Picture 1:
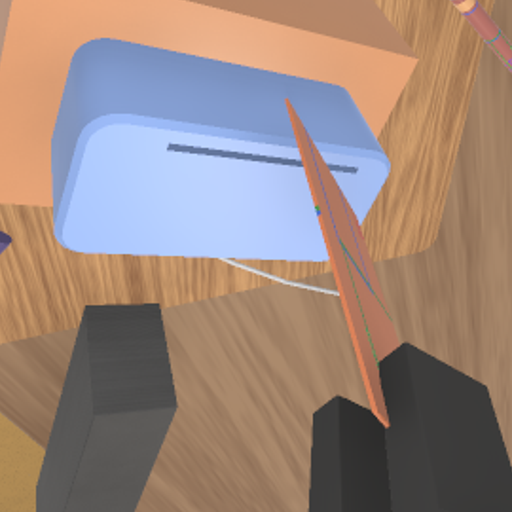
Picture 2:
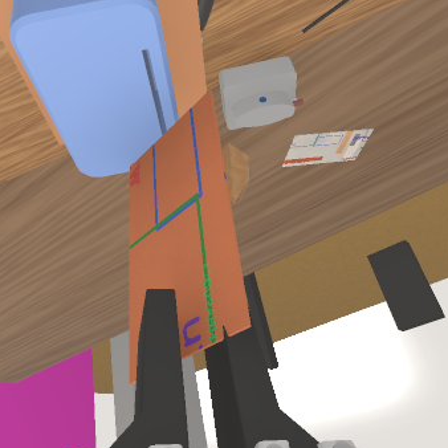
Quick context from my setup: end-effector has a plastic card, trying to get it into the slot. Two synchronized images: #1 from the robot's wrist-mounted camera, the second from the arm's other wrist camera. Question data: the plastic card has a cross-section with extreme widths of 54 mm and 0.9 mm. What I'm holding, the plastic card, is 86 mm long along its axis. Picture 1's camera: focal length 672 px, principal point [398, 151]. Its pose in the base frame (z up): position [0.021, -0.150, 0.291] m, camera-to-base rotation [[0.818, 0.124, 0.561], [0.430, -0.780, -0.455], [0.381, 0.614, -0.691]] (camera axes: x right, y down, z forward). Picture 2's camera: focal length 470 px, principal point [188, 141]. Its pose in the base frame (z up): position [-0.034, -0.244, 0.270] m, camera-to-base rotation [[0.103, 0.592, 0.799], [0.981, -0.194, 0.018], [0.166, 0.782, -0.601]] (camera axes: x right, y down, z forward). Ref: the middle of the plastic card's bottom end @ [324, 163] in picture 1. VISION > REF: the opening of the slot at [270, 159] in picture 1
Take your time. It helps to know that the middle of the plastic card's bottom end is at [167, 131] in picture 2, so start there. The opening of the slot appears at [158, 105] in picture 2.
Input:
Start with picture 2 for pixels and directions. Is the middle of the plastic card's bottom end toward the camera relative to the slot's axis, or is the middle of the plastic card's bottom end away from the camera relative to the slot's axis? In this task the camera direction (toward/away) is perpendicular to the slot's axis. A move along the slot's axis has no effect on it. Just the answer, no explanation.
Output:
away

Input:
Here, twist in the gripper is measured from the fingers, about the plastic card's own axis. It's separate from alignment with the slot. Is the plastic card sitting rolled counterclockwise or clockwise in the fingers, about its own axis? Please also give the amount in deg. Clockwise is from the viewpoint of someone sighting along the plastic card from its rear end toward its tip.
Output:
clockwise, 28°

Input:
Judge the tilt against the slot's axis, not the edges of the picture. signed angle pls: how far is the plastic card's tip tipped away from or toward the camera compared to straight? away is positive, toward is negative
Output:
+4°

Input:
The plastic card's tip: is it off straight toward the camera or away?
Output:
Away, by 4°.

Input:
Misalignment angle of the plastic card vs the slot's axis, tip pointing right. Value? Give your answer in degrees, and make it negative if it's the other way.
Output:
5

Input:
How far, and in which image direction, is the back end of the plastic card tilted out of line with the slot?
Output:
5° to the left

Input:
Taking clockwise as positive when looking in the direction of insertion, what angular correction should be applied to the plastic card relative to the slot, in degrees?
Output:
-44°

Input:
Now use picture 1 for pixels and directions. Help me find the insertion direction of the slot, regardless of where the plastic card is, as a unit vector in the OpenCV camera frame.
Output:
[-0.38, -0.61, 0.69]

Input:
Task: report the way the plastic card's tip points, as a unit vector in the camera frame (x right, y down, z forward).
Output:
[-0.29, -0.66, 0.69]

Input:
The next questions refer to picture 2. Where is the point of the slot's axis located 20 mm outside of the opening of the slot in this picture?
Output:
[165, 147]

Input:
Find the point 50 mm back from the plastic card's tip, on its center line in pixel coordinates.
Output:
[175, 243]

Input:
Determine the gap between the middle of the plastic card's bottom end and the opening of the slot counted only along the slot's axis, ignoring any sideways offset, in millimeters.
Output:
0 mm

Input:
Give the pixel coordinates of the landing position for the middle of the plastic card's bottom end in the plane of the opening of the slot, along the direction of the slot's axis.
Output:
[167, 130]

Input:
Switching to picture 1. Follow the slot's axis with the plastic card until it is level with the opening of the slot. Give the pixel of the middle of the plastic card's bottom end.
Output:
[323, 163]

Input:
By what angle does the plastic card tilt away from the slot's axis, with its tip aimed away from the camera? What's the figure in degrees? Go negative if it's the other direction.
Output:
-1
